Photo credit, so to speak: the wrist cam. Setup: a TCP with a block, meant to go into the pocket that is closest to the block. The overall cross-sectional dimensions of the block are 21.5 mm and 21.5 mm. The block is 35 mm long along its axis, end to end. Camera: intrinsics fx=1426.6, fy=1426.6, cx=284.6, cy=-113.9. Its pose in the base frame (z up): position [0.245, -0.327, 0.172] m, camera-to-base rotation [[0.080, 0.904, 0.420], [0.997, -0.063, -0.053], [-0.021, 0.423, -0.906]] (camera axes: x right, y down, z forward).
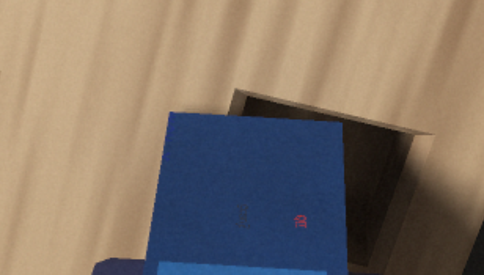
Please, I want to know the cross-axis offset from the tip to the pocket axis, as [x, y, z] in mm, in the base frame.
[2.9, 7.1, 0.0]
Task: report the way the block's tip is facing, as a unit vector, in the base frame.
[0.02, -0.01, -1.00]
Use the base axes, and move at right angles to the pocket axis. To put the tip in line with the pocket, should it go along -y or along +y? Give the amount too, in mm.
+y, 7 mm
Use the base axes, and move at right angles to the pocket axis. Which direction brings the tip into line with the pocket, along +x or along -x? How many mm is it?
+x, 3 mm
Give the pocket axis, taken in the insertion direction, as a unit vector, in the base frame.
[0.00, 0.00, -1.00]
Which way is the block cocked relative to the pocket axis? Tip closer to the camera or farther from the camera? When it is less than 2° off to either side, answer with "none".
none
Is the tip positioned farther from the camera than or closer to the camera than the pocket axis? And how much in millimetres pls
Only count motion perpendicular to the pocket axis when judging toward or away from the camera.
Closer, 2 mm
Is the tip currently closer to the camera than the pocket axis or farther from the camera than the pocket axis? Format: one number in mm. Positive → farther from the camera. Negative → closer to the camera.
-2
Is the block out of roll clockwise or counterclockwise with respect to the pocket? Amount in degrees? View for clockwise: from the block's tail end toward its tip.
Counterclockwise, 11°
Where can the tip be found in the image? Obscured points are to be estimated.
(251, 186)
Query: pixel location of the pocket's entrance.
(308, 193)
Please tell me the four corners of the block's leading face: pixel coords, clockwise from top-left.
(174, 113), (337, 123), (325, 255), (169, 246)
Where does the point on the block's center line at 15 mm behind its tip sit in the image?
(246, 261)
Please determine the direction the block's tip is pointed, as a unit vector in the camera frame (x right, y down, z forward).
[0.02, -0.40, 0.92]
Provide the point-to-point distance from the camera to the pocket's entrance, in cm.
18.9 cm
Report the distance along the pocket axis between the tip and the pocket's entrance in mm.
2 mm
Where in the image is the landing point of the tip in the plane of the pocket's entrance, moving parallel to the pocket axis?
(252, 178)
